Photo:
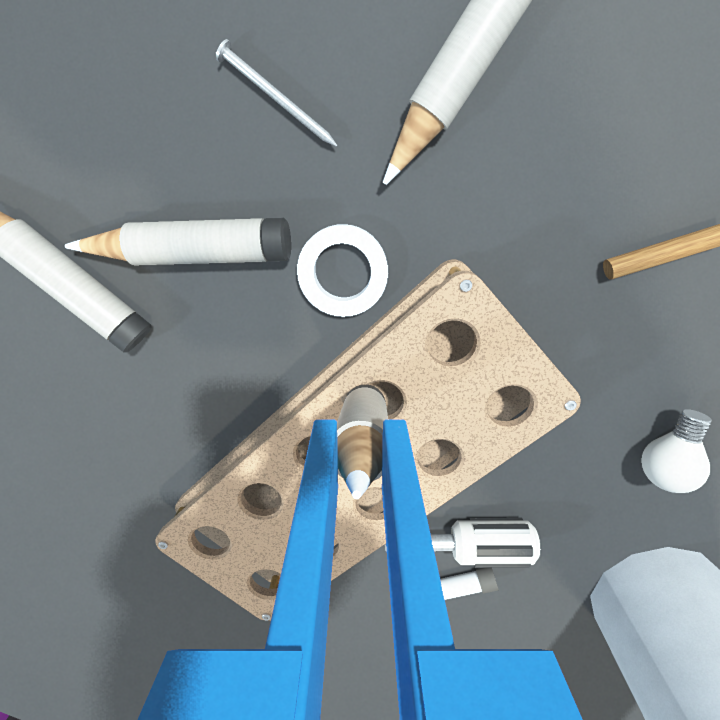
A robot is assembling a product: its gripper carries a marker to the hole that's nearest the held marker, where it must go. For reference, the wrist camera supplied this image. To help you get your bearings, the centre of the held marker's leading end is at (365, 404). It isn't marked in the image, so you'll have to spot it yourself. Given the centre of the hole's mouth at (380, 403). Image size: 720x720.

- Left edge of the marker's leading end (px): (346, 404)
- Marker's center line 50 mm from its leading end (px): (362, 435)
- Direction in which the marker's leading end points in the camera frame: [0.03, -0.09, 1.00]
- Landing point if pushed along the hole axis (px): (365, 401)
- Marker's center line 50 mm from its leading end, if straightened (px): (362, 480)
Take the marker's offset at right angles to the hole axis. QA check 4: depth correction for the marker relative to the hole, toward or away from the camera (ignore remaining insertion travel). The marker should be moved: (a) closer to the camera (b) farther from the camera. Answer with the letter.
b
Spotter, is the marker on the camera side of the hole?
Yes
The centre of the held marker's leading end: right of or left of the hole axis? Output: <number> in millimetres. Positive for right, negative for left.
-7
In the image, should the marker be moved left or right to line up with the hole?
Right
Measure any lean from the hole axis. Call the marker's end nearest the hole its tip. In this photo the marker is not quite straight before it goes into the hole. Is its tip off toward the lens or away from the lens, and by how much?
Away from the lens, 17°
